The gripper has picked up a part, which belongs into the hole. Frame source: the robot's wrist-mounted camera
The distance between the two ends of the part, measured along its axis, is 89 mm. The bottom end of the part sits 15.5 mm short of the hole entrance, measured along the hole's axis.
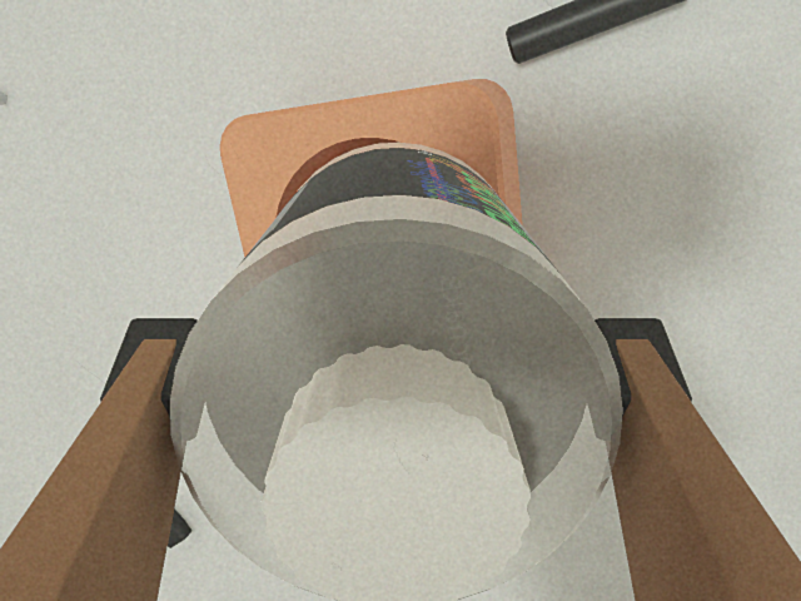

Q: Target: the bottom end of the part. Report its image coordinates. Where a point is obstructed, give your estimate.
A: (396, 263)
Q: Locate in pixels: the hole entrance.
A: (374, 250)
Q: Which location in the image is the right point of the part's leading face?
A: (506, 263)
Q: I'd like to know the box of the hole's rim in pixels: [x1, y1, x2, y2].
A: [274, 137, 484, 349]
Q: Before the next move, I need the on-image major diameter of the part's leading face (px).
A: 220
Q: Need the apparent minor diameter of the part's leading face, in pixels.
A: 210
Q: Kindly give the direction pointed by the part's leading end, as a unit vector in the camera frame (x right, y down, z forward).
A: [0.00, -0.37, 0.93]
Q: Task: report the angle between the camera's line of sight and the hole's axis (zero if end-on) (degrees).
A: 24
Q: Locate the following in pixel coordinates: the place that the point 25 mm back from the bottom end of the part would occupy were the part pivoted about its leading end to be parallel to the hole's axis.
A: (363, 299)
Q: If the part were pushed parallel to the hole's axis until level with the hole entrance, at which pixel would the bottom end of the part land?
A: (411, 246)
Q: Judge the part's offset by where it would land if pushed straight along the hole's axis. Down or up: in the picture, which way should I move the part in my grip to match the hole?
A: down
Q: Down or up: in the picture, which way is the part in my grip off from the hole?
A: up
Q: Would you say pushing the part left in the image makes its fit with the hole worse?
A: No
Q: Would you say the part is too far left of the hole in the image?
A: No
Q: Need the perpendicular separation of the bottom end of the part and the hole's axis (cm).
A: 1.07
